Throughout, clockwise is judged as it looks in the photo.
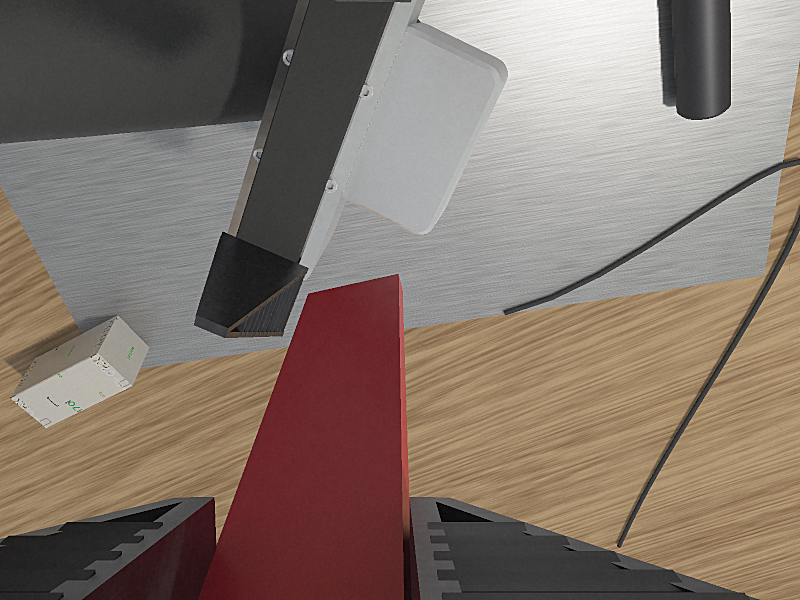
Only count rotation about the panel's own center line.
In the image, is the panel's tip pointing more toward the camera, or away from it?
Away
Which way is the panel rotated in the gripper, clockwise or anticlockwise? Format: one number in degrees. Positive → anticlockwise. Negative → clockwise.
+13
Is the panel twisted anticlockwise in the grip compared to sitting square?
Yes
